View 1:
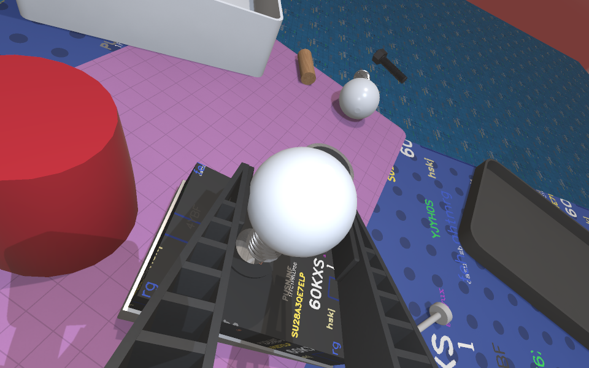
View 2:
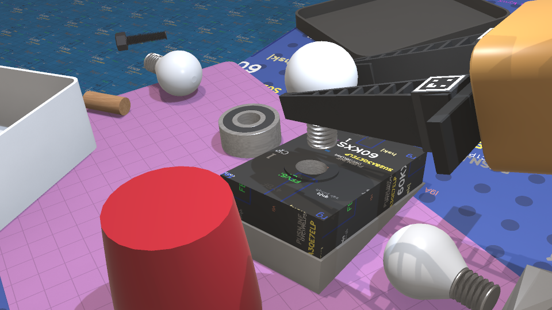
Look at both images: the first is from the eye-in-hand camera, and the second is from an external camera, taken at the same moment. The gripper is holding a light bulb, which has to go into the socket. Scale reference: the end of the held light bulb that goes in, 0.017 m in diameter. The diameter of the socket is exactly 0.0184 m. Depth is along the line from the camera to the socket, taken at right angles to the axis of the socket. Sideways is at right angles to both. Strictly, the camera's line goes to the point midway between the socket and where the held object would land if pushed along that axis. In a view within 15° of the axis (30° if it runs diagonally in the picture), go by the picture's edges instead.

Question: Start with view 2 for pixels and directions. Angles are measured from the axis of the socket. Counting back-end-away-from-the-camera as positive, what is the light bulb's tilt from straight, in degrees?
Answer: -7 degrees

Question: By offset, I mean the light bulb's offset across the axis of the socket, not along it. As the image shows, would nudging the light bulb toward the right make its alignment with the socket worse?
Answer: Yes

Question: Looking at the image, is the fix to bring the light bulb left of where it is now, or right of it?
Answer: The fix is to bring it left.

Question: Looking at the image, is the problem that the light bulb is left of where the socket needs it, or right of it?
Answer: It's right of it.

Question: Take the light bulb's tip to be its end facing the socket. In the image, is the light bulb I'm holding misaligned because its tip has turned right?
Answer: Yes

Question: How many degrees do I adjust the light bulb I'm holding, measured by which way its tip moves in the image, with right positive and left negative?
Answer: -5°

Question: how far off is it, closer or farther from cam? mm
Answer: closer, 5.8 mm

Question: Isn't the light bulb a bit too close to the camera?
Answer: Yes
